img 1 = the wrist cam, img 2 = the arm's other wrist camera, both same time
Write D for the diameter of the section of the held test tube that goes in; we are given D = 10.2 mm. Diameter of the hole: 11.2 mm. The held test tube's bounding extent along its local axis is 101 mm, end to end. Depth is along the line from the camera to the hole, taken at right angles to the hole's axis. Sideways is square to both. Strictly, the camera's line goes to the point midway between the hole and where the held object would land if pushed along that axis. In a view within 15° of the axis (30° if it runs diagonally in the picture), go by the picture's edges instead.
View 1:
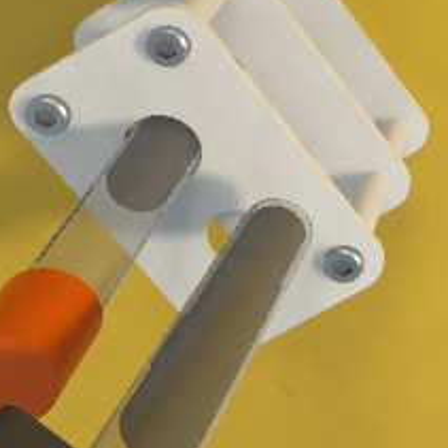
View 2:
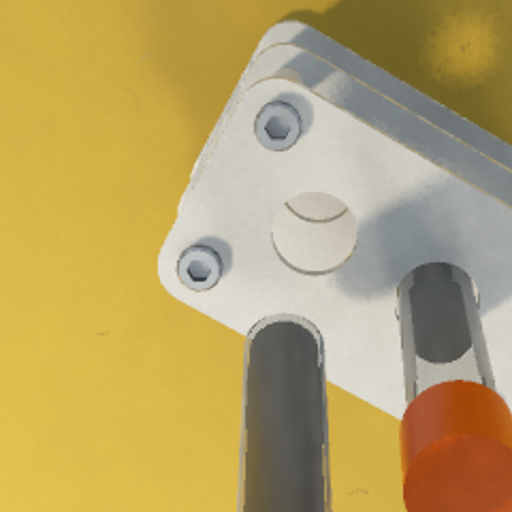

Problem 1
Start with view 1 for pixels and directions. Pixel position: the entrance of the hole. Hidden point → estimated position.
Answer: x=240, y=242
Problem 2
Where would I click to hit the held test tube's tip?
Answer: x=277, y=229
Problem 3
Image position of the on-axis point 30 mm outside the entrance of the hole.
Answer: x=179, y=359
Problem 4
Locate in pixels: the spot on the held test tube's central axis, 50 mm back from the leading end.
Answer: x=177, y=399
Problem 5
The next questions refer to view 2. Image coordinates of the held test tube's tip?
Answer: x=284, y=345
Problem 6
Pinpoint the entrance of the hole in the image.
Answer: x=314, y=234
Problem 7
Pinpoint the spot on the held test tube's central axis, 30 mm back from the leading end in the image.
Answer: x=284, y=477
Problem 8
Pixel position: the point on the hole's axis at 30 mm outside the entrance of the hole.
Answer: x=308, y=311
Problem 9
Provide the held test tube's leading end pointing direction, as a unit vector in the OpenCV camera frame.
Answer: [-0.01, -0.58, 0.82]
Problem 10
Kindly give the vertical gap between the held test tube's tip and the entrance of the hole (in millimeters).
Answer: 10.2 mm
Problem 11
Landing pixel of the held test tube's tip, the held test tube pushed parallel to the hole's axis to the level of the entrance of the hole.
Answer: x=287, y=318
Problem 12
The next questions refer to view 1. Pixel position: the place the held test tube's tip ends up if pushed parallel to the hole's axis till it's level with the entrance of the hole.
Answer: x=294, y=194
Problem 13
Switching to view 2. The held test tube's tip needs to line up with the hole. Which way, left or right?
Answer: Right
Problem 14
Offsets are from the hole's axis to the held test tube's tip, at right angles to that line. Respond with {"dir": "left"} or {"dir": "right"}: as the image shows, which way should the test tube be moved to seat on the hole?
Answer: {"dir": "right"}
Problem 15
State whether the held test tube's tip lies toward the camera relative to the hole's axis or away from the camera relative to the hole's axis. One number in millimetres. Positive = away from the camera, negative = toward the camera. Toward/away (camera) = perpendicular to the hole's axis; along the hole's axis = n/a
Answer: 11.7
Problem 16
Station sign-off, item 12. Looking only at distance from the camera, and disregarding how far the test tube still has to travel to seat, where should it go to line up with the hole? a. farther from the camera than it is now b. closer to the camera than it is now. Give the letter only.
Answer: b
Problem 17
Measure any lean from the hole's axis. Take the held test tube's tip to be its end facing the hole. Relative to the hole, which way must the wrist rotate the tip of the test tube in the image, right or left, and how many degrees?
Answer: Right, 3 degrees
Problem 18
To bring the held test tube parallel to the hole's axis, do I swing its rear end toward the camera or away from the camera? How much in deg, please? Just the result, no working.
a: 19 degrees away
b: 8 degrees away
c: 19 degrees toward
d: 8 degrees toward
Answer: d
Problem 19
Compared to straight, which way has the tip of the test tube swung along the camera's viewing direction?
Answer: Toward the camera
